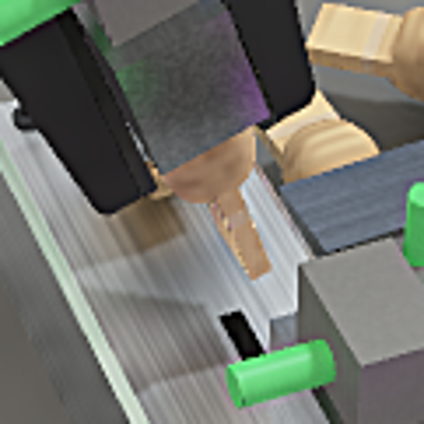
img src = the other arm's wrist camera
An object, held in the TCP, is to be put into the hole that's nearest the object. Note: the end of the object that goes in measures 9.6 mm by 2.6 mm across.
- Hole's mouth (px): (246, 342)
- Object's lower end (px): (246, 251)
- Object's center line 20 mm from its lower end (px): (184, 106)
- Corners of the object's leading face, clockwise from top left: (220, 233), (240, 222), (272, 269), (252, 281)
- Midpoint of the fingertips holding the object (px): (202, 151)
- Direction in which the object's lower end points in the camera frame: [0.31, 0.54, 0.78]
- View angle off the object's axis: 50 degrees
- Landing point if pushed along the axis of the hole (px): (245, 316)

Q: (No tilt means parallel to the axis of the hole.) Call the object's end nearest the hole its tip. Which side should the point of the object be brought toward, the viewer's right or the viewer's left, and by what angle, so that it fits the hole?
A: The viewer's left, 18°

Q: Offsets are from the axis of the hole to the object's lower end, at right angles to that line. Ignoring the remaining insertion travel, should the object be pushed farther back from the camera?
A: No.

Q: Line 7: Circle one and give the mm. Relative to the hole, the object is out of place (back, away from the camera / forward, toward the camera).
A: Back, away from the camera, 4.0 mm

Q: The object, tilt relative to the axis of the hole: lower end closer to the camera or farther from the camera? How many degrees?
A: 0 degrees
